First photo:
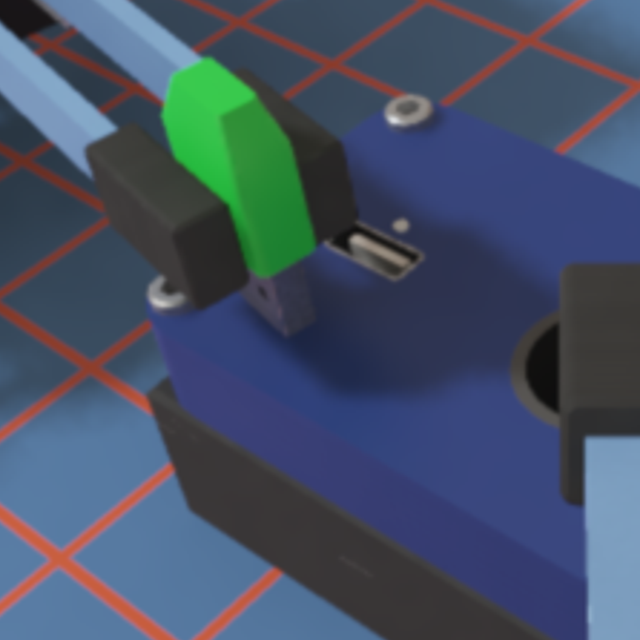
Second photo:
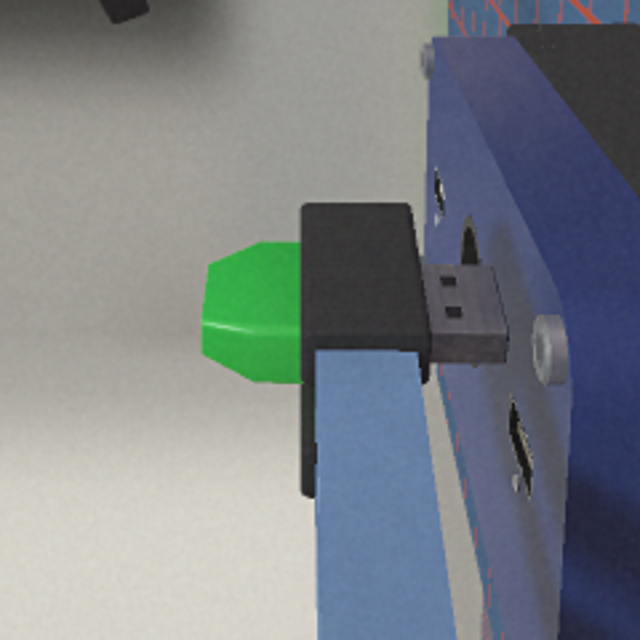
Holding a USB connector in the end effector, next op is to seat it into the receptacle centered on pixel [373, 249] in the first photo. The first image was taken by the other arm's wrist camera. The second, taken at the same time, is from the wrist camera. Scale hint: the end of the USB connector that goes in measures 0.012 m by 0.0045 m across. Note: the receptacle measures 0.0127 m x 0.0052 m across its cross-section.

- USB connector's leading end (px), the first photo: [276, 305]
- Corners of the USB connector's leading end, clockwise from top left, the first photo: [235, 291], [265, 273], [317, 321], [287, 339]
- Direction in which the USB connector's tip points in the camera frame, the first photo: [0.08, 0.70, 0.71]
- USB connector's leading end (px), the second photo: [499, 313]
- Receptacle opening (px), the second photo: [520, 443]
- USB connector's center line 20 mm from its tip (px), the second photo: [325, 310]
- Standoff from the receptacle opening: 3 mm
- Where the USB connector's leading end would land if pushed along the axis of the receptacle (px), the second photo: [527, 313]
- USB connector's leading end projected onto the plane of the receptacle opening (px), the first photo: [281, 324]
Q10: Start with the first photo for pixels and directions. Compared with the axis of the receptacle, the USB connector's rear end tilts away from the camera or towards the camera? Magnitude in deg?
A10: 0.8 degrees towards
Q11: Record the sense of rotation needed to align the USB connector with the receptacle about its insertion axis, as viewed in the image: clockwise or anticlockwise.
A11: anticlockwise
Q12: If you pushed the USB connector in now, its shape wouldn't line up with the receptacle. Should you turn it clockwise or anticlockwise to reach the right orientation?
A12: Turn it anticlockwise.
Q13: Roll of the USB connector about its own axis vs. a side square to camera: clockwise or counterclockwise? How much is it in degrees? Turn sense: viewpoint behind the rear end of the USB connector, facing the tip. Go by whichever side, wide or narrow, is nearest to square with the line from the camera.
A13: 21.9 degrees counterclockwise
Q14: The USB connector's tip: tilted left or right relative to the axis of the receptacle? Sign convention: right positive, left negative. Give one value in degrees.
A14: +0.4
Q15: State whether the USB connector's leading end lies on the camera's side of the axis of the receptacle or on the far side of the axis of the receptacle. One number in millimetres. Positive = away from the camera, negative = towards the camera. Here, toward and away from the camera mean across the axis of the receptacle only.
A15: -10
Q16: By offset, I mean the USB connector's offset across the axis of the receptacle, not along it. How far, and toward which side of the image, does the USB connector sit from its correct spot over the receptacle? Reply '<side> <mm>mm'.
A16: left 14mm
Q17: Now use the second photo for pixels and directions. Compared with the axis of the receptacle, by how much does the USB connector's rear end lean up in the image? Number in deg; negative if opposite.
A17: +0.9
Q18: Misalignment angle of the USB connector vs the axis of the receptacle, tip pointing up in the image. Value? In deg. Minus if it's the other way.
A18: -0.9
